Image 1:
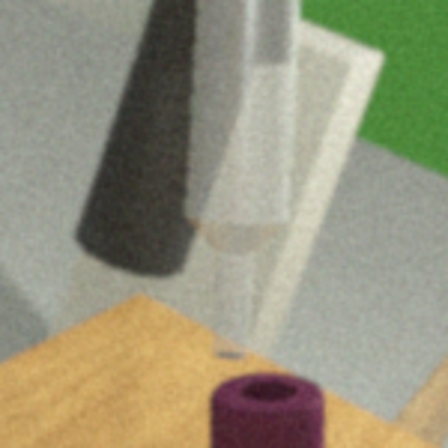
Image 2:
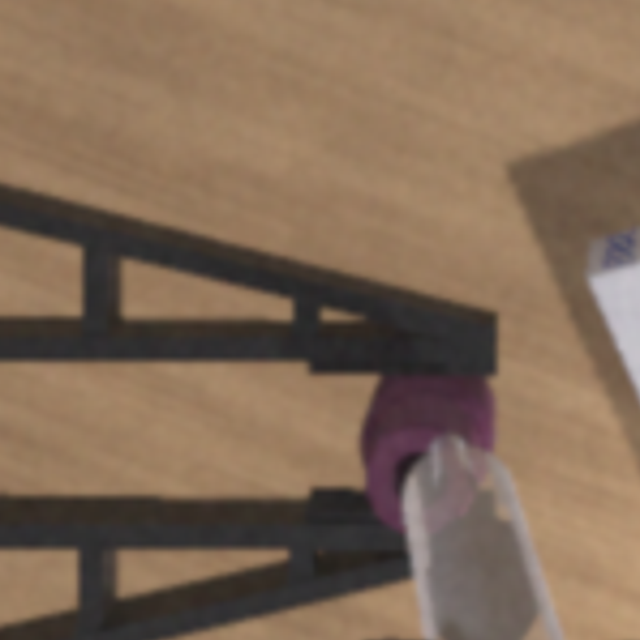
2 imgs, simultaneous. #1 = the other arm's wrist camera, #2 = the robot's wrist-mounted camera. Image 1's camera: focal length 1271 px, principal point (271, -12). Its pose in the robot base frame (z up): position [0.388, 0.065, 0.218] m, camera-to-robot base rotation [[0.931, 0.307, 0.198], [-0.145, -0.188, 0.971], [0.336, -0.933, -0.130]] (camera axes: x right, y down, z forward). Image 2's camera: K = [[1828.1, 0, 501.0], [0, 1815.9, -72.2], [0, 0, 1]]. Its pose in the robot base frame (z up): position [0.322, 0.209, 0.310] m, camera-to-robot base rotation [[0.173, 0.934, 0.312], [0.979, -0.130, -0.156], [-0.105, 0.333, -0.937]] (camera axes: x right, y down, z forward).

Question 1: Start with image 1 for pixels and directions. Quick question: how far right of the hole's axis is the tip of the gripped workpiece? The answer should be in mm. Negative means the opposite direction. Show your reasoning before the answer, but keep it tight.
Tip at (229, 355), hole at (267, 390)
Gap along the axis ≈ 2.3 mm
Pushed straight in, it lands at (229, 380)
Its miss has a component of 38.2 px left
Scale that way ≈ 11.07 px/mm
Offset = 38.2 / 11.07 = 3.5 mm
Answer: -3.5
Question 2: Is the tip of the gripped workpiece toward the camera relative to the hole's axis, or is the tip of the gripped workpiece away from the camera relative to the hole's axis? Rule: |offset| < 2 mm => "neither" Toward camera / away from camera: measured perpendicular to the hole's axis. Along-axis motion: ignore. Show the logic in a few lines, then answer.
Image 1: tip at (229, 355), hole at (267, 390)
Image 2: tip at (447, 449), hole at (419, 479)
Let g be the gap along the axis, d the offset away from image 1's camera, and s the offset to the right in image 1
s ≈ -3.4 mm
In image 1 it looks 3.0 mm out along the axis: 0.94 g + 0.35 d + 0.01 s = 3.0
In image 2 it looks 2.0 mm across the axis (right is positive): 0.98 d + 0.19 s = 2.0
Solving: g = 2.2 mm, d = 2.7 mm
Answer: away
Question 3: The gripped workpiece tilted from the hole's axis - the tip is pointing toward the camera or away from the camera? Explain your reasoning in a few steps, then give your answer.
If it were straight, the gripped workpiece would be seen about 71° from end-on
It's seen about 78° from end-on
Its tail end leans 78 - 71 = 7° away from the camera, so its tip points toward the camera
Answer: toward
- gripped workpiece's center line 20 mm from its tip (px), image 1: (241, 135)
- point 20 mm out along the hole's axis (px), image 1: (269, 168)
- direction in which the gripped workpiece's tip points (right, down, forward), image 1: [-0.05, 1.00, -0.08]
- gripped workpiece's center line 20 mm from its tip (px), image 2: (467, 533)
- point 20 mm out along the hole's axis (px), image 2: (405, 554)
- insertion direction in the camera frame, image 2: [0.01, 0.00, 1.00]
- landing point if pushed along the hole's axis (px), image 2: (448, 442)
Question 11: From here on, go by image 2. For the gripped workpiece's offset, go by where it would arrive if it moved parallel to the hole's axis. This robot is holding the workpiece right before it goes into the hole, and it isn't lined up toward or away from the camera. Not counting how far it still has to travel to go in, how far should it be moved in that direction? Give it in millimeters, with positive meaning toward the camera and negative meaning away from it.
-3.9 mm
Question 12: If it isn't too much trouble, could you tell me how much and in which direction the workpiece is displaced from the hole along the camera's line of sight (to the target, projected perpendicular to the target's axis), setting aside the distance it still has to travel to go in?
3.9 mm toward the camera
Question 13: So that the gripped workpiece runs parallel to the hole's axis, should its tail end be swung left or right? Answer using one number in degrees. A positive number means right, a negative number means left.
-7
